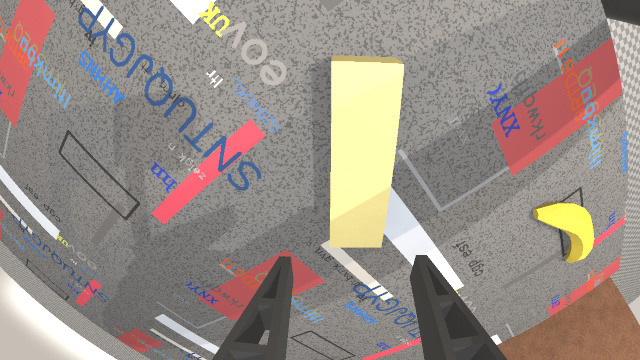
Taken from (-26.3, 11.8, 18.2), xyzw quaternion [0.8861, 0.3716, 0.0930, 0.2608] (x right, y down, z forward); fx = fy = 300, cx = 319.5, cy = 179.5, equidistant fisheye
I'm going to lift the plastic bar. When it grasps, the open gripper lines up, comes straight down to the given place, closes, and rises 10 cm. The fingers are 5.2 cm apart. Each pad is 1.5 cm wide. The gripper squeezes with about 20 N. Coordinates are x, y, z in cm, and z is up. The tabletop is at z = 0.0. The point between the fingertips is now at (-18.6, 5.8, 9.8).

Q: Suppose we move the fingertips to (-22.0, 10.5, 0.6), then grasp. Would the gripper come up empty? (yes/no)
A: no

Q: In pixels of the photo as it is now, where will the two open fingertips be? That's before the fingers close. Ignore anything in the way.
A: (319, 79) and (405, 80)

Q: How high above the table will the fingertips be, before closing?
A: 0.6 cm

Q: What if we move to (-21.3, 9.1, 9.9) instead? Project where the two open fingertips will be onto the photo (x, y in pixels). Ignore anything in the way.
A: (298, 188) and (447, 188)

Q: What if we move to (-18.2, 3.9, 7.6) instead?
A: (279, 256) and (379, 257)

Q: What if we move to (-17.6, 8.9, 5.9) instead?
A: (357, 189) and (454, 189)

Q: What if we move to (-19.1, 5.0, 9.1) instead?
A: (273, 259) and (388, 259)

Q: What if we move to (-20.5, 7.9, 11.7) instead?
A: (285, 254) and (444, 252)

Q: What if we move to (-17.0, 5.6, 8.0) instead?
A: (318, 258) and (420, 256)

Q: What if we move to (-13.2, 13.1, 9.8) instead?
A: (497, 242) and (574, 234)

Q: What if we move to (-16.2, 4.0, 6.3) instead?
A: (308, 256) and (398, 255)
